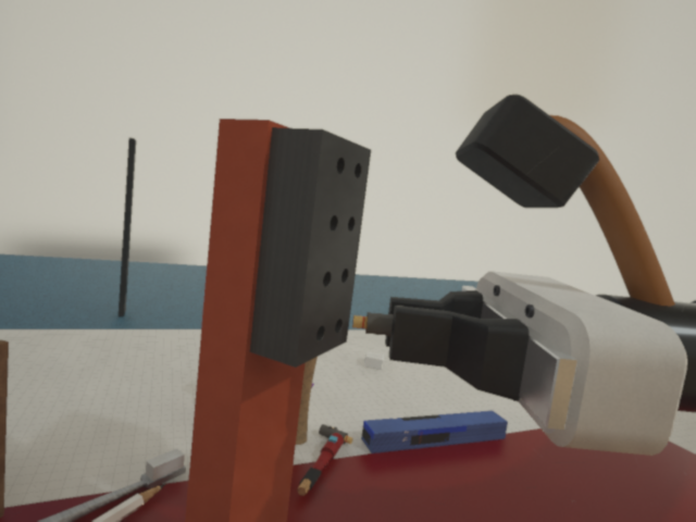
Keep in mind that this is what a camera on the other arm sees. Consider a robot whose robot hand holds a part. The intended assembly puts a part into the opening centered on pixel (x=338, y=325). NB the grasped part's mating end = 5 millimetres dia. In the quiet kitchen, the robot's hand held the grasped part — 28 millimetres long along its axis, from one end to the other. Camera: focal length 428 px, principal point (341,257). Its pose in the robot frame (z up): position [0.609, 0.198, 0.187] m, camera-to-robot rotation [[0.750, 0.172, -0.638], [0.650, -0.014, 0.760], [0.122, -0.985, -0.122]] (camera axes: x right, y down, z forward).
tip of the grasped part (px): (353,321)
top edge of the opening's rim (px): (340,318)
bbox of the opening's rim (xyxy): [335, 318, 342, 332]
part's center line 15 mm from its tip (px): (389,325)
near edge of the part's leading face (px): (353,321)
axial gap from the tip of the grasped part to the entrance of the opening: 3 mm
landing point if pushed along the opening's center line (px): (346,319)
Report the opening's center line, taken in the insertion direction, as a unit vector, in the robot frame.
[-0.97, -0.22, 0.00]
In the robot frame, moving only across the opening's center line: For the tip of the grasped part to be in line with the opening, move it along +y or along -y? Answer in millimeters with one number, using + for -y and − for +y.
6
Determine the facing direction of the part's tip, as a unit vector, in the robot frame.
[-0.76, -0.65, -0.02]
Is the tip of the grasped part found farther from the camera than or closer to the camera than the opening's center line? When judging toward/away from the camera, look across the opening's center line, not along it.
farther
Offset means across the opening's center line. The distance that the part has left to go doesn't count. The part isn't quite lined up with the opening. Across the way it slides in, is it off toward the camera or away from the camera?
away
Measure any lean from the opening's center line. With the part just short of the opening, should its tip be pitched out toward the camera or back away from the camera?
Back away from the camera
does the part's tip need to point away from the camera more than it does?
yes
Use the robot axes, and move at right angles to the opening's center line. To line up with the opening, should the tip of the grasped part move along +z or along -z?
-z
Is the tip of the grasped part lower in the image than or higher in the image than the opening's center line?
higher
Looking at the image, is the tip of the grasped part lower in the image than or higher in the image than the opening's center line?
higher
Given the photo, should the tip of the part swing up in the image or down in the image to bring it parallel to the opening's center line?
up
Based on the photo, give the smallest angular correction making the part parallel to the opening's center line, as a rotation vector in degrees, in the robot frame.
[0, 1, -28]
